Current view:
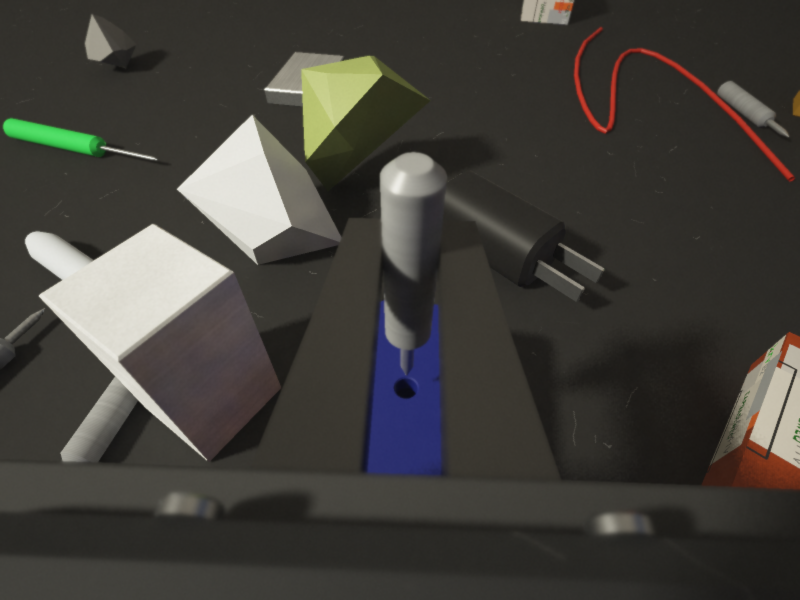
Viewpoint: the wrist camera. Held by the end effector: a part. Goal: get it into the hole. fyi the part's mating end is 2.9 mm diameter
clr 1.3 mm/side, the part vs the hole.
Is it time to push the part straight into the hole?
Yes. It's lined up and straight, so slide it straight in.
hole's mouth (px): x=406, y=387
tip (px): x=406, y=374
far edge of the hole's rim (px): x=406, y=377
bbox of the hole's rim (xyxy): [395, 377, 417, 397]
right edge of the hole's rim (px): x=417, y=388
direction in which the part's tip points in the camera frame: [-0.01, 0.64, 0.77]
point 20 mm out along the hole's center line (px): x=407, y=340
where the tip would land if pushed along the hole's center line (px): x=406, y=388
